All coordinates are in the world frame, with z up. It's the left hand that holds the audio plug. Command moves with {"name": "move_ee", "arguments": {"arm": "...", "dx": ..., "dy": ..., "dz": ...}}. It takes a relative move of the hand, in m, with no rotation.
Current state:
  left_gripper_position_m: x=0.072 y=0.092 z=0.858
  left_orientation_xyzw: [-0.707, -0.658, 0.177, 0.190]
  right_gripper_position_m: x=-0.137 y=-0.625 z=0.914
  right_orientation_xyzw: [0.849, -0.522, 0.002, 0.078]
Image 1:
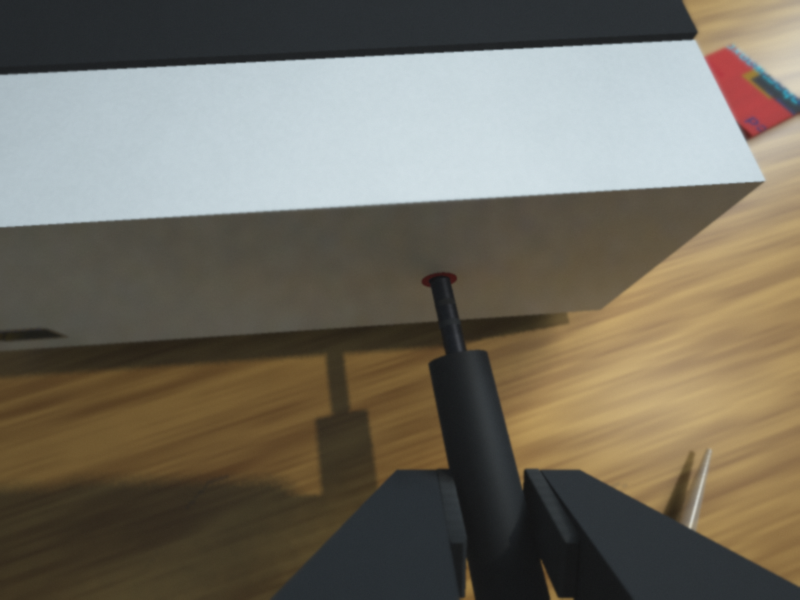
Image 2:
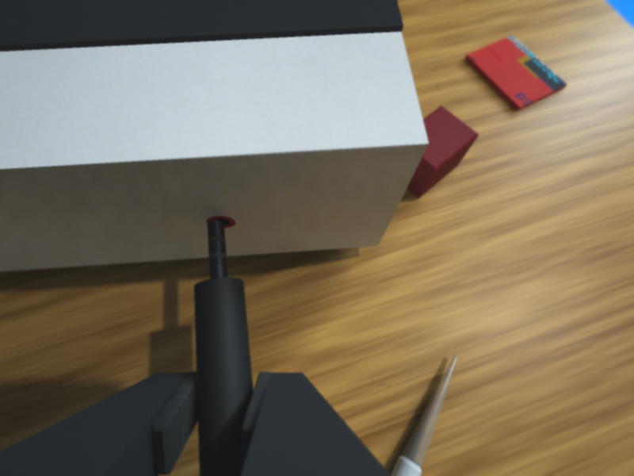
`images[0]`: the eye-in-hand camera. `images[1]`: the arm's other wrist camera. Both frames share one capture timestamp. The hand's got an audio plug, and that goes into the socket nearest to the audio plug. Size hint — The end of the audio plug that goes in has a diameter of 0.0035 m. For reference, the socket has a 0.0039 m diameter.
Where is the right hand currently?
x=-0.137 y=-0.625 z=0.914
